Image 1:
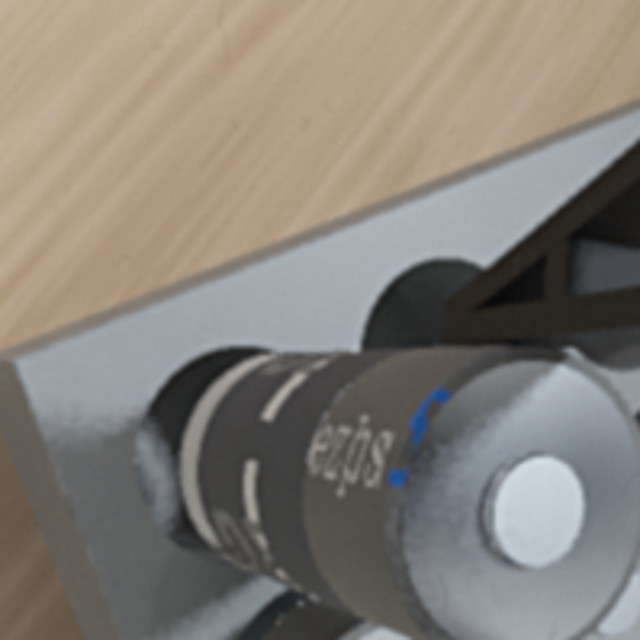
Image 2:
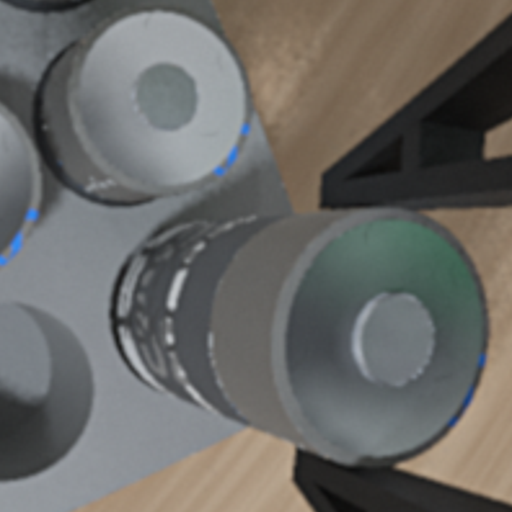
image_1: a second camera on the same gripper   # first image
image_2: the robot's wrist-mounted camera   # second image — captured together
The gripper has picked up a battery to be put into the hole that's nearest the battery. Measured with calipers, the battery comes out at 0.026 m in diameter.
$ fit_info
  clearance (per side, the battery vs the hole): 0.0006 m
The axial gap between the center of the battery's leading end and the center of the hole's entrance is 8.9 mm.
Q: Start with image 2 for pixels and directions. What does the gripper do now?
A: Shift the battery 2.1 mm to the far side. Then slide it straight in.
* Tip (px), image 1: [285, 463]
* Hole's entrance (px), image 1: [242, 455]
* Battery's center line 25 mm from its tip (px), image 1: [385, 483]
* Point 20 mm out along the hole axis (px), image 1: [308, 468]
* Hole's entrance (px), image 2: [193, 310]
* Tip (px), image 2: [202, 311]
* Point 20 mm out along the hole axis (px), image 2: [246, 318]
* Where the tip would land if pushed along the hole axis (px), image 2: [181, 308]
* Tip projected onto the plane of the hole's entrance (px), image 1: [257, 458]
